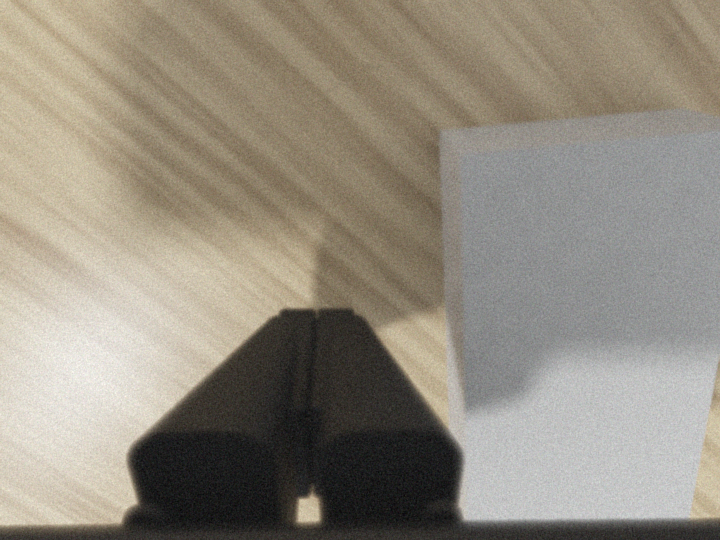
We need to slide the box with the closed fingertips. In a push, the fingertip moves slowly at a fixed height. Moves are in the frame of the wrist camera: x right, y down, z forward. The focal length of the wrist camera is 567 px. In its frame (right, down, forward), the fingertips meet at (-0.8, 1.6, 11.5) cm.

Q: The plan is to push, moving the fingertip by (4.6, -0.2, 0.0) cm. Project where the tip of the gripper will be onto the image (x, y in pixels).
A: (547, 341)

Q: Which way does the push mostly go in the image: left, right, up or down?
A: right

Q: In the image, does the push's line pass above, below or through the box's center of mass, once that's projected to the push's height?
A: Through it

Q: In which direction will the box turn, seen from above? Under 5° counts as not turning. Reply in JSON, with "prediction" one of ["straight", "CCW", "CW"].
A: {"prediction": "straight"}
